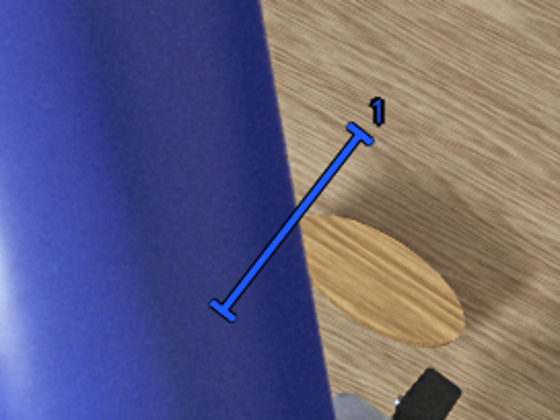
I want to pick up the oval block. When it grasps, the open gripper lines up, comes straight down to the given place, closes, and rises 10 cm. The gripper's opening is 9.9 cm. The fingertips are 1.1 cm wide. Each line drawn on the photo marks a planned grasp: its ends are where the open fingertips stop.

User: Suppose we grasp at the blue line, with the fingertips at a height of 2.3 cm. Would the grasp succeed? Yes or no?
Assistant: No
